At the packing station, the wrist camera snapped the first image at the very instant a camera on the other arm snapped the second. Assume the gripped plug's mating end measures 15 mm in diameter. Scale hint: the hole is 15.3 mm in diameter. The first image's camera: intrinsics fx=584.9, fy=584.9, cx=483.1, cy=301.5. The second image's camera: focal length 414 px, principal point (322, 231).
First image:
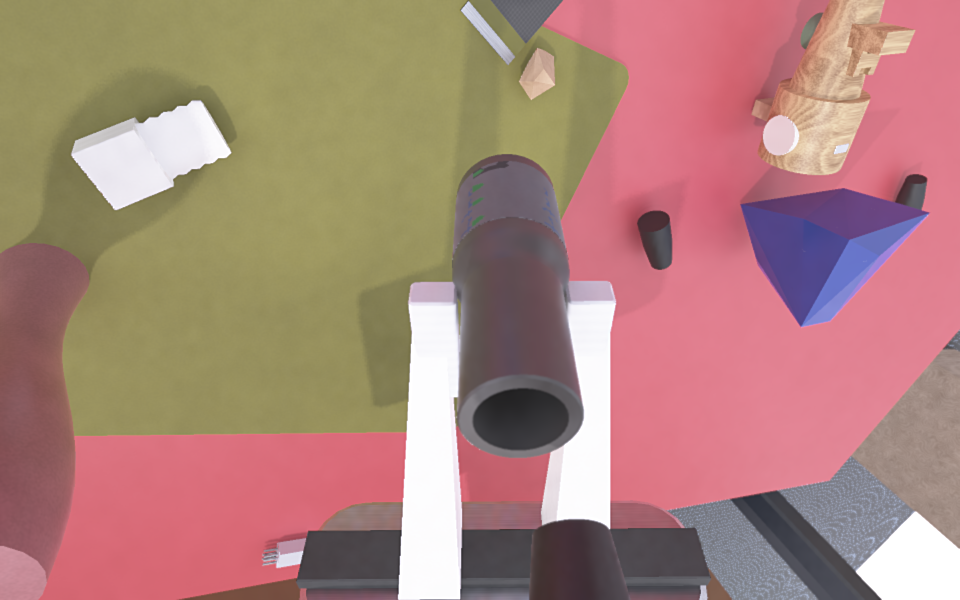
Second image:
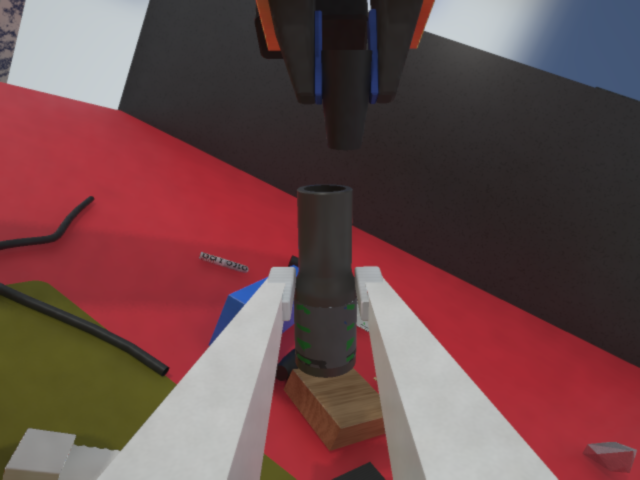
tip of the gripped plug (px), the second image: (344, 146)
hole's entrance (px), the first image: (520, 420)
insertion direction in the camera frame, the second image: [0.01, 0.96, 0.27]
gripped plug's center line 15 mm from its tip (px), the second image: (345, 100)
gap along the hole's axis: 15.3 mm
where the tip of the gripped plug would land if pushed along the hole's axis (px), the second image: (344, 191)
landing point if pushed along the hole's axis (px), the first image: (559, 448)
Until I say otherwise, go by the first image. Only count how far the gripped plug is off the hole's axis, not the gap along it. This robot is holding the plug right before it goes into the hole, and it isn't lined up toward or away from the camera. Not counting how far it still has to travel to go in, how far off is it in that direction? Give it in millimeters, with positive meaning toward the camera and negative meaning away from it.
-7.8 mm
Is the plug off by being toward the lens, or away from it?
Away from the lens, 7.8 mm.
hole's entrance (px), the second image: (324, 188)
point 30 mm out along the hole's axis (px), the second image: (324, 101)
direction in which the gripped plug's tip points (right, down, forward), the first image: [-0.01, -0.73, 0.69]
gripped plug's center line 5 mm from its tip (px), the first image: (575, 570)
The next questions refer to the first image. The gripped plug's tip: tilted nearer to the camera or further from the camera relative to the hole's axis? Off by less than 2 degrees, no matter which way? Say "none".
nearer
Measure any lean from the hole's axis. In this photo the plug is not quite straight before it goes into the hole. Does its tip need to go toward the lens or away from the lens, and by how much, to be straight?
Away from the lens, 7°
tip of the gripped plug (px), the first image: (571, 534)
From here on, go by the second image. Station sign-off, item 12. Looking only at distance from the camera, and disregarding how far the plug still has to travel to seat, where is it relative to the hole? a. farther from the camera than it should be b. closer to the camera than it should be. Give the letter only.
b
